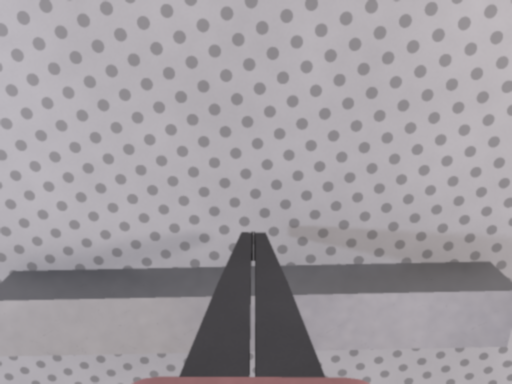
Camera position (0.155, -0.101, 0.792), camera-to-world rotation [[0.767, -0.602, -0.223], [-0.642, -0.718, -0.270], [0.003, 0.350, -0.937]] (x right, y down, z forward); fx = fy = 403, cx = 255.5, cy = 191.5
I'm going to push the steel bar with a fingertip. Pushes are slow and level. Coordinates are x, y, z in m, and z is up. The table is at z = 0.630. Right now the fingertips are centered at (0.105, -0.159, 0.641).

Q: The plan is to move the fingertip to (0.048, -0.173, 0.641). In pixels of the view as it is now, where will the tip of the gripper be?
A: (176, 329)

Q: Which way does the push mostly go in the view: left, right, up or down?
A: down

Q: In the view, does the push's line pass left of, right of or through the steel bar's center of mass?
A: Left of it

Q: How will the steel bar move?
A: It slides, and turns counterclockwise by about 15° (seen from above).

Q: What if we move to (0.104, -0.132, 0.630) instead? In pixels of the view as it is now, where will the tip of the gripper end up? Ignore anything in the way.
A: (209, 182)

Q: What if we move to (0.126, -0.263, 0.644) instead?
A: (429, 366)

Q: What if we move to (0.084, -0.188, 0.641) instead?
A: (257, 309)

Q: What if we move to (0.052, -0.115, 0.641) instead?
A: (87, 237)
